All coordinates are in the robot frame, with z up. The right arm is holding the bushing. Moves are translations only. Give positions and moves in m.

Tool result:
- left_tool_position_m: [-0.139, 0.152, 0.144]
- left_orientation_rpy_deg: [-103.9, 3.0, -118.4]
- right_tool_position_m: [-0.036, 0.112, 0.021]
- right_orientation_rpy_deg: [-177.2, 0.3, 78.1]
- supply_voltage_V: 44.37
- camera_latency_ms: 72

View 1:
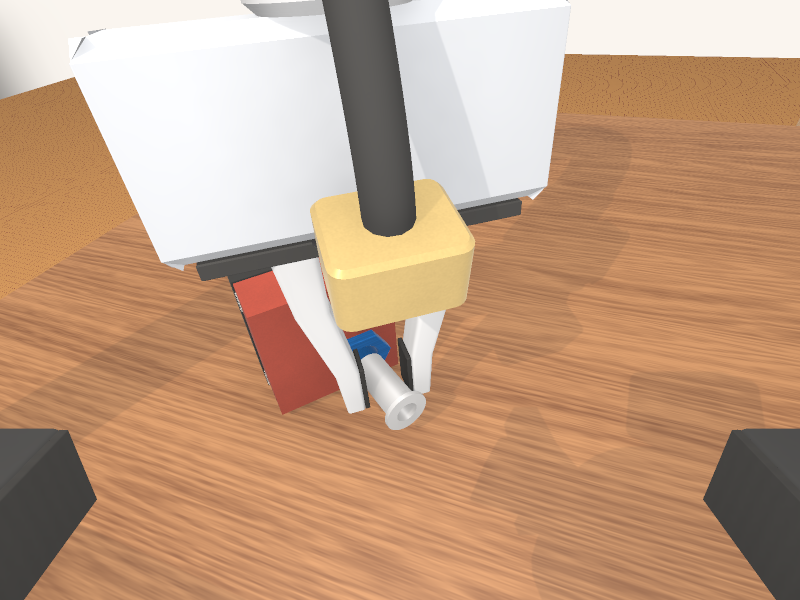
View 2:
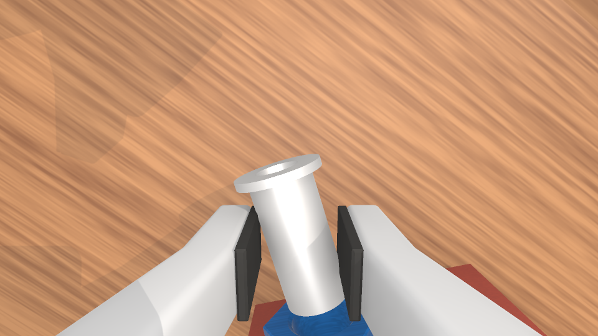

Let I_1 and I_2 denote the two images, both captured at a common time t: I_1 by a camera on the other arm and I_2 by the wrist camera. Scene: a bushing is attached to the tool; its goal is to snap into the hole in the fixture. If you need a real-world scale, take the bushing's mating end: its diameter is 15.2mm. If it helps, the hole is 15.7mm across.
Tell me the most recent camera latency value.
72 ms

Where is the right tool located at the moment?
[-0.036, 0.112, 0.021]

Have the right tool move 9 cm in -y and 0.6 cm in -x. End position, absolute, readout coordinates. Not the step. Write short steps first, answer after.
Now at [-0.036, 0.112, 0.021]
Move by [-0.006, -0.090, 0.000]
x: -0.036 - 0.006 = -0.042
y: 0.112 - 0.090 = 0.022
z: 0.021 + 0.000 = 0.021
Answer: [-0.042, 0.022, 0.021]
